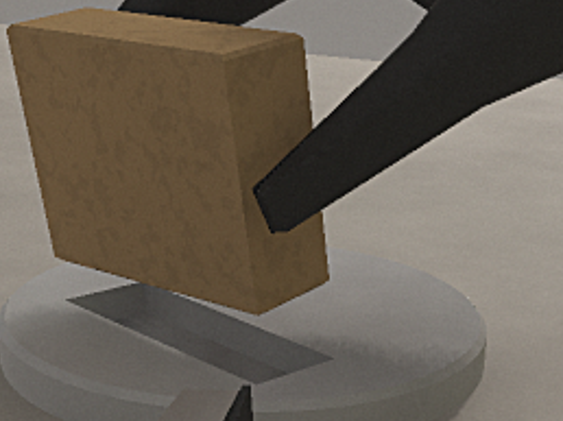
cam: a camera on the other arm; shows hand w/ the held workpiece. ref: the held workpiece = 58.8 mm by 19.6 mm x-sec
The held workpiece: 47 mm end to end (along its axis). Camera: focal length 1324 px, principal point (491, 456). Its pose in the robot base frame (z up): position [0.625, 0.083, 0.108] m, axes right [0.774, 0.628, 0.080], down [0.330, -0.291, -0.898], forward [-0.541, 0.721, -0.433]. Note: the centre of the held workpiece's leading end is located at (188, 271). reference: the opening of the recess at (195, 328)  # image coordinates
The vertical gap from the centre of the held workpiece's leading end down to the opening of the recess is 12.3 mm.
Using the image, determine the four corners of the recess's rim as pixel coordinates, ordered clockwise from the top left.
(64, 299), (144, 280), (334, 358), (256, 384)
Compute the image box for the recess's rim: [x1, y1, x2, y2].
[64, 280, 334, 384]
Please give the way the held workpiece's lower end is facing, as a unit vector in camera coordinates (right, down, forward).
[0.04, 0.87, 0.49]
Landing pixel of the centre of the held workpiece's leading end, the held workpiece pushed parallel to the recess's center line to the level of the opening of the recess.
(189, 329)
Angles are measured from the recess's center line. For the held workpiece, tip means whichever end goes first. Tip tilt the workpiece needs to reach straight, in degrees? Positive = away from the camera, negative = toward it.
-2°
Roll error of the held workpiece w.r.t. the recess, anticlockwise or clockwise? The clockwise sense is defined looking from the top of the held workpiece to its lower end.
anticlockwise
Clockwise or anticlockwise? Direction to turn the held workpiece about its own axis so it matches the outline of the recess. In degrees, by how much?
clockwise, 3°
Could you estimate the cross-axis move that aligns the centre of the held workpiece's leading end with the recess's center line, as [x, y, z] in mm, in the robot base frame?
[0.4, 1.2, 0.0]
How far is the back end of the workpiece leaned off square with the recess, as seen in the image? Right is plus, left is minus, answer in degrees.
-7°
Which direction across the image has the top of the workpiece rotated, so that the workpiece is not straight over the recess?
Left
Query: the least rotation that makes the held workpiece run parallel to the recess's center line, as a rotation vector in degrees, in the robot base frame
[-7, 3, 0]
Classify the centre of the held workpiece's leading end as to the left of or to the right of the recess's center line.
left
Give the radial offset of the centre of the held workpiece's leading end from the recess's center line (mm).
1 mm
